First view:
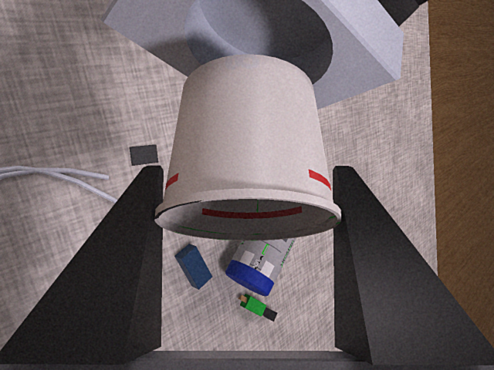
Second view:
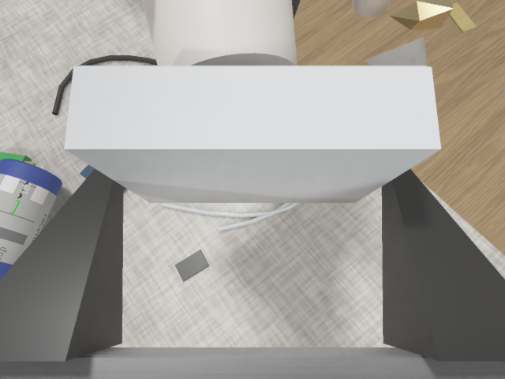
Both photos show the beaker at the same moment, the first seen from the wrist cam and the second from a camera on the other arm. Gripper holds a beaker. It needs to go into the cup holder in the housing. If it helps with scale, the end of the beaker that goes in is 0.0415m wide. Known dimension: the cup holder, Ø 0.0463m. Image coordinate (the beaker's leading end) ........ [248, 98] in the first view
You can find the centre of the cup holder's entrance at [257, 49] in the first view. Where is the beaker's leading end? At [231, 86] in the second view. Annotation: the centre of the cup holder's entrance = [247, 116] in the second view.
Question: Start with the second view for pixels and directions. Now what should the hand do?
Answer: Tilt the beaker's tail end 10° right and 7° to the far side, pivoting on its leading end. Move the beaker 4.7 mm right and 6.2 mm to the near side. Then slide it straight in.
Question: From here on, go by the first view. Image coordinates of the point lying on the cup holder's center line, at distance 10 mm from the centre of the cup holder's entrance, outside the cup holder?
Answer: [250, 75]
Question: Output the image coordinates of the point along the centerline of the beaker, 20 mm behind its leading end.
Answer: [248, 155]
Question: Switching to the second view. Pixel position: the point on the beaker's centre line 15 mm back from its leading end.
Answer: [224, 40]
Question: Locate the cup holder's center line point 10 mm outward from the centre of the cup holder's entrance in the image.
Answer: [247, 85]
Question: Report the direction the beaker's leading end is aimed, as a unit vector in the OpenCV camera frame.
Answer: [0.16, 0.98, -0.08]
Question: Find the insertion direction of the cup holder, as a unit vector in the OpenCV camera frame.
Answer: [0.00, 0.98, -0.21]
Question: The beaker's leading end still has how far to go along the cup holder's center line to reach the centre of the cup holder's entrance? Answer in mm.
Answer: 13.0 mm
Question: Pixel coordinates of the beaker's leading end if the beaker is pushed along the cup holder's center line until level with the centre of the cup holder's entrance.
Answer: [231, 125]
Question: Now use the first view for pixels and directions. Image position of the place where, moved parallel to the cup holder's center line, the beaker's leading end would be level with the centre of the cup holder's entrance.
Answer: [256, 66]
